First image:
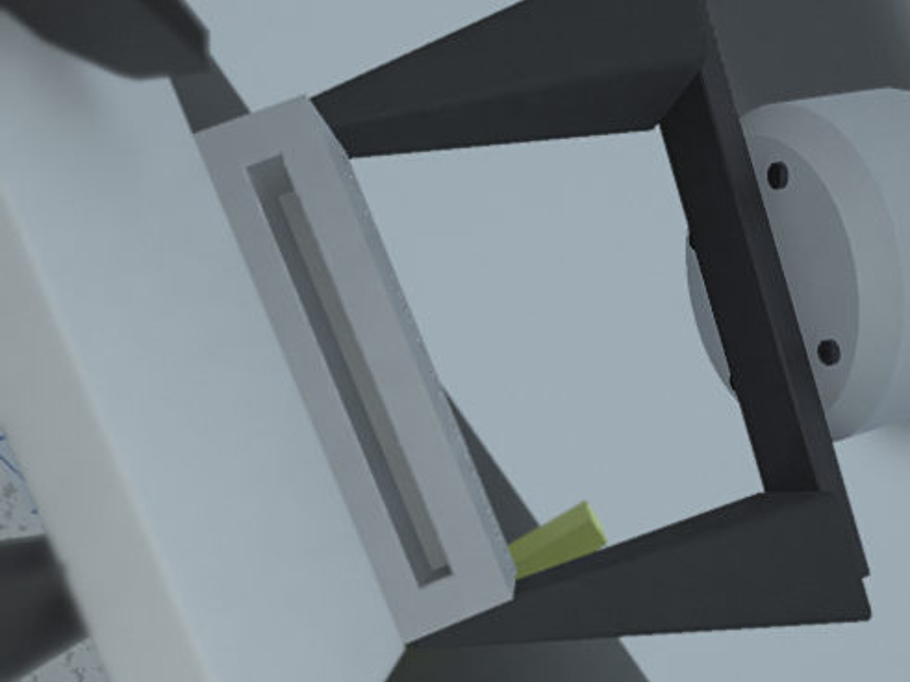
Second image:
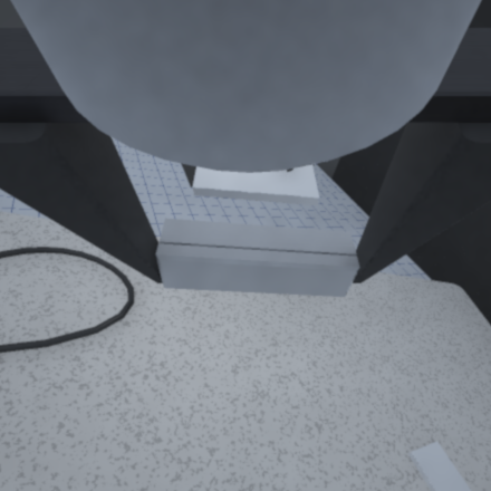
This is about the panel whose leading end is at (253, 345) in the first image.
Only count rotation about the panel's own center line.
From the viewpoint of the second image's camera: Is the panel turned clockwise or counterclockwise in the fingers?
Clockwise
